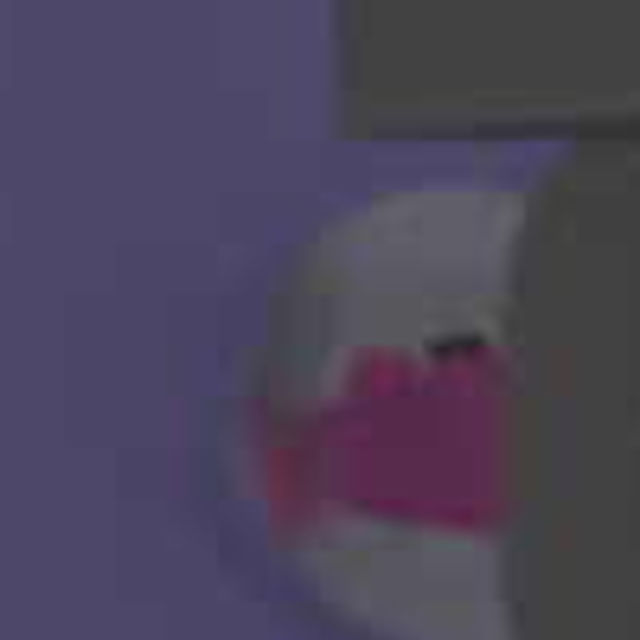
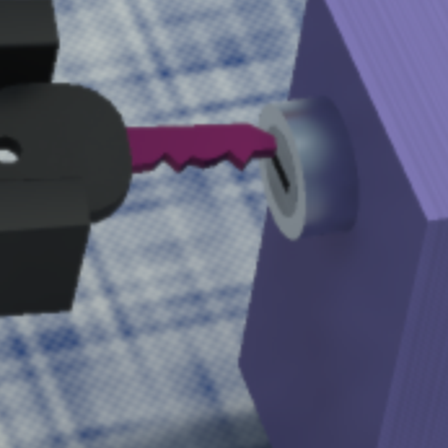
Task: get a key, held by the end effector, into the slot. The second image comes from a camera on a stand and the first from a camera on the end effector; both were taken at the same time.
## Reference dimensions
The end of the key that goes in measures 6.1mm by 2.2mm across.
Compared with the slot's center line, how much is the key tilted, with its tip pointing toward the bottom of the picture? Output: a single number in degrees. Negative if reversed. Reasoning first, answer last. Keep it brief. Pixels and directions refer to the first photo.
Tip at [341, 427]
20 mm back along its center line: [551, 449]
If it were straight, that would be at [542, 362]
The difference has a component of 86.1 px toward the bottom of the picture
At about 30.11 px/mm, that's 86.1 / 30.11 = 2.9 mm
Its back end leans asin(2.9 / 20) = 8° that way, so its tip points toward the top of the picture
So: -8

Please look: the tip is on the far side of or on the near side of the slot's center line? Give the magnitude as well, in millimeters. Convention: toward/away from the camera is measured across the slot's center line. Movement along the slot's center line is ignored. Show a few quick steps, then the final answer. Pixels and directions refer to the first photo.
The first photo: tip at [341, 427], slot at [470, 419]
The second photo: tip at [274, 146], slot at [280, 171]
Let g be the gap along the axis, d the offset away from the first photo's camera, and s the offset downward in the first photo
s ≈ -1.2 mm
In the first photo it looks -4.7 mm out along the axis: 0.38 g + 0.93 d + 0.01 s = -4.7
In the second photo it looks 0.2 mm out along the axis: 0.95 g + 0.21 d + 0.22 s = 0.2
Solving: g = 1.8 mm, d = -5.8 mm
So: Near side, 5.8 mm

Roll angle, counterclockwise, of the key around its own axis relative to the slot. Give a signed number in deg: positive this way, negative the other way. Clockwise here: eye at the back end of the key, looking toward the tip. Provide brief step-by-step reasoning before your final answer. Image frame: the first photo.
Across its tip, its midline runs from [341, 451] to [341, 402]
Matched to the slot, that would run from [344, 451] to [338, 402]
So it's rolled about 8° clockwise
So: -8

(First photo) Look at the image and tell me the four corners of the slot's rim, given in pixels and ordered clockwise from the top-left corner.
[425, 341], [485, 332], [515, 497], [454, 507]

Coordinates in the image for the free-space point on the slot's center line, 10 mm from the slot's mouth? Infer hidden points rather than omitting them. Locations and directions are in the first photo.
[569, 388]

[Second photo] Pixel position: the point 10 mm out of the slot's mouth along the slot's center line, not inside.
[207, 183]

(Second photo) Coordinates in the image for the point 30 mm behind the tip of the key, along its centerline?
[44, 154]

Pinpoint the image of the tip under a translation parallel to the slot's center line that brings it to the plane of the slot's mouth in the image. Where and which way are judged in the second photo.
[287, 144]

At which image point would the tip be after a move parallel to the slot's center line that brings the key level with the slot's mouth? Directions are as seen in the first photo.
[326, 432]

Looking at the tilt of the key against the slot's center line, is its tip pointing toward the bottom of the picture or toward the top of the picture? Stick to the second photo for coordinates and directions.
Down
